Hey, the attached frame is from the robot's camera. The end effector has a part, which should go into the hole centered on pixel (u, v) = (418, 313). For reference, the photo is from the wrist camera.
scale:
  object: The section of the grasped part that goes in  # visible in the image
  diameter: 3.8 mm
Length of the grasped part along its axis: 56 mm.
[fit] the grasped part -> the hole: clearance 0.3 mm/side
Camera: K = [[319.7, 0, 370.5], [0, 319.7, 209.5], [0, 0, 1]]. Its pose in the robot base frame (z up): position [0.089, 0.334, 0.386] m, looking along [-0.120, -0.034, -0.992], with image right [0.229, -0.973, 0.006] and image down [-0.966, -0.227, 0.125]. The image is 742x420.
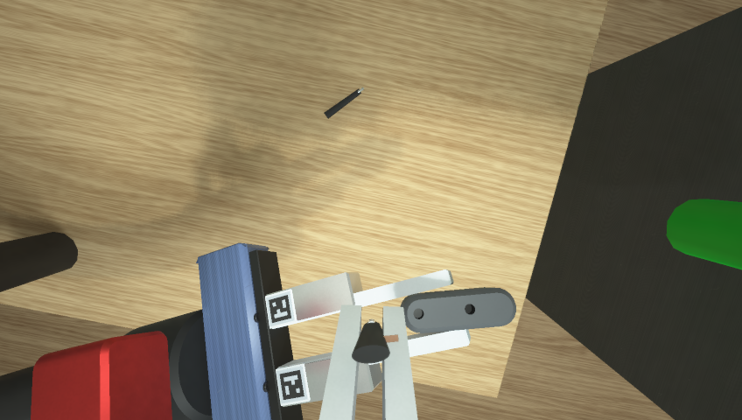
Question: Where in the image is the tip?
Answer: x=371, y=323
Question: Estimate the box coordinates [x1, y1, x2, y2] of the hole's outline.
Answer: [413, 308, 423, 319]
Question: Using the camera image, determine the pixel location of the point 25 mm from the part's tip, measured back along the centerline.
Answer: x=371, y=333
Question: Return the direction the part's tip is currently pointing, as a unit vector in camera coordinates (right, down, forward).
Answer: [0.01, 0.22, 0.98]
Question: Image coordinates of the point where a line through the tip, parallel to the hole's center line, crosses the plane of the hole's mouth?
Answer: x=372, y=322
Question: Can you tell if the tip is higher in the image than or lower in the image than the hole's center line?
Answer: lower
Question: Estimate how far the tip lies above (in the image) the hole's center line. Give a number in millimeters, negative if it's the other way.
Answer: -3
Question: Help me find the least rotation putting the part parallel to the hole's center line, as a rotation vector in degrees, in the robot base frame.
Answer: [-1, 0, 0]
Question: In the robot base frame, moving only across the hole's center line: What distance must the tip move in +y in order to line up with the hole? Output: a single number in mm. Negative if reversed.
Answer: -18
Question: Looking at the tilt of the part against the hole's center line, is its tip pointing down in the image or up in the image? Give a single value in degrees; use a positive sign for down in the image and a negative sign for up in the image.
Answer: 0
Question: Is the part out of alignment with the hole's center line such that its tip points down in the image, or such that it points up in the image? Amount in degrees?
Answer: 0 degrees
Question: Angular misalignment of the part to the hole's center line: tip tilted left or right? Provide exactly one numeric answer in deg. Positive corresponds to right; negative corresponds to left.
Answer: -1
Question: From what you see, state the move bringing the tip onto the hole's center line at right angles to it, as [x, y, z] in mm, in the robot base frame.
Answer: [7.8, -18.3, -0.5]
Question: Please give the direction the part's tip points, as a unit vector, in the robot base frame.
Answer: [-0.33, -0.09, -0.94]
